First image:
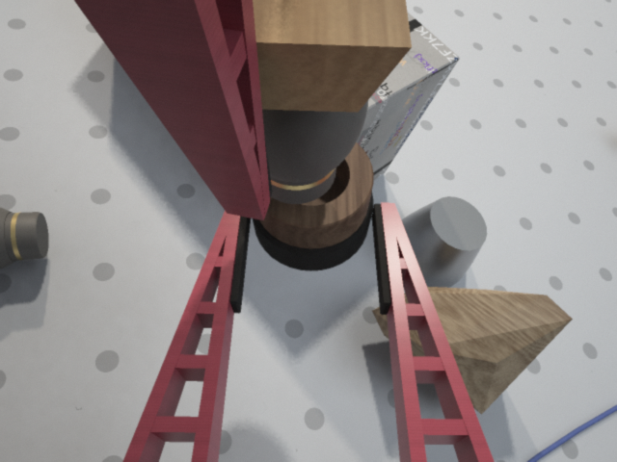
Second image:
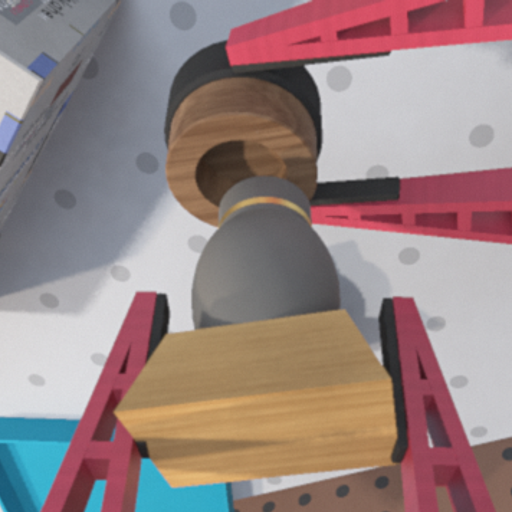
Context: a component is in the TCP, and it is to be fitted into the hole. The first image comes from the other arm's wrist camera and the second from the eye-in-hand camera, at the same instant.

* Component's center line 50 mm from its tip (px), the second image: (267, 418)
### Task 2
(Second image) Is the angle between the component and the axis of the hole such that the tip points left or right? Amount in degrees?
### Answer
Left, 1°
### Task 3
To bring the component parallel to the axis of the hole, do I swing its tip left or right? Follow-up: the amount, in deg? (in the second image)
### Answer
Right, 1°
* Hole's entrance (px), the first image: (311, 173)
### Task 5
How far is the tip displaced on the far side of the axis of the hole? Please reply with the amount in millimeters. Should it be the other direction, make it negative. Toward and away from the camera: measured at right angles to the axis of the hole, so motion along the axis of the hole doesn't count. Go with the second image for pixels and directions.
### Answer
2.7
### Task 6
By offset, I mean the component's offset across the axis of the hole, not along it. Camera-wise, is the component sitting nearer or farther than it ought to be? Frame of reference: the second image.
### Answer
farther
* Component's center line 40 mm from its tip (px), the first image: (294, 27)
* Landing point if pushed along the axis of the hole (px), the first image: (296, 186)
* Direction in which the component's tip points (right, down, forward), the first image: [-0.03, 0.45, 0.89]
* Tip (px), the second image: (265, 210)
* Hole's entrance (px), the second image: (241, 178)
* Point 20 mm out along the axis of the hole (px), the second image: (238, 248)
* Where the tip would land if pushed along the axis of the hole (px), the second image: (265, 189)
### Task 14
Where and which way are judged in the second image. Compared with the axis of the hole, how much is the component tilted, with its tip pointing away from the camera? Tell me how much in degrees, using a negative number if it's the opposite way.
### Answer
2
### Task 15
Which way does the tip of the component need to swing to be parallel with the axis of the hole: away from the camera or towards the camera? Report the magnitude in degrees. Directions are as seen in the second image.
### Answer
Towards, 2°
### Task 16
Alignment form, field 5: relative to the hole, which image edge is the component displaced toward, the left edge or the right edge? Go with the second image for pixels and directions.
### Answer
Right edge
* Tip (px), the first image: (295, 171)
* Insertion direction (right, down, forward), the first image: [0.00, 0.47, 0.88]
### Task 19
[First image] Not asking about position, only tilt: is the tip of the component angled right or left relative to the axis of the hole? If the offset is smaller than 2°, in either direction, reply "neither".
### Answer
neither
